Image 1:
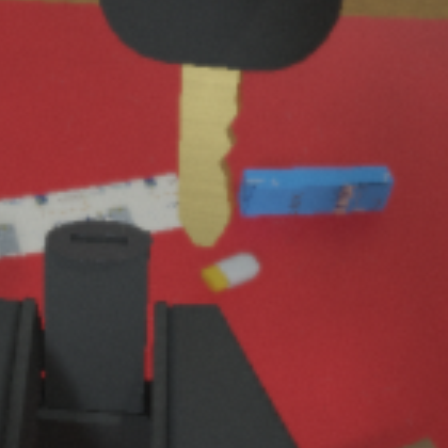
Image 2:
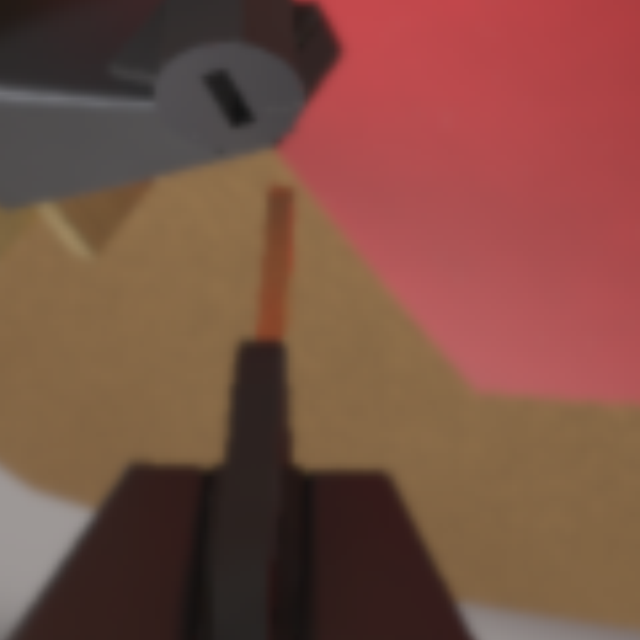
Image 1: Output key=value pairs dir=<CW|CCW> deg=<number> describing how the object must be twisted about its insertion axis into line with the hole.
dir=CCW deg=20
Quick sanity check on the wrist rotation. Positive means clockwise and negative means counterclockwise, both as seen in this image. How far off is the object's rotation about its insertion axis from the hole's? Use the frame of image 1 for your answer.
20°
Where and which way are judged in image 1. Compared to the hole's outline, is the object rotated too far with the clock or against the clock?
with
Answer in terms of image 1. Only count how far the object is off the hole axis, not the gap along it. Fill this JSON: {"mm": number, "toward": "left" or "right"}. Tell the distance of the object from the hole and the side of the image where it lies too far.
{"mm": 12.3, "toward": "right"}
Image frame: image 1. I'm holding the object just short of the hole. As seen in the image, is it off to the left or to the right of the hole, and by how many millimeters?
To the right, 12.3 mm
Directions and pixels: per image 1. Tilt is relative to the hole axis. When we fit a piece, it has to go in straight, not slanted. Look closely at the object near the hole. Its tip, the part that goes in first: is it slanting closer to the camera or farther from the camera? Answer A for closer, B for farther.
B
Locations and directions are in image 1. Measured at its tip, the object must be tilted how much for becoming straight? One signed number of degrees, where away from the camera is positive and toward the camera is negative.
-3°
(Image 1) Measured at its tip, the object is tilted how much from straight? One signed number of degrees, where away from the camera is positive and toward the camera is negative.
+3°
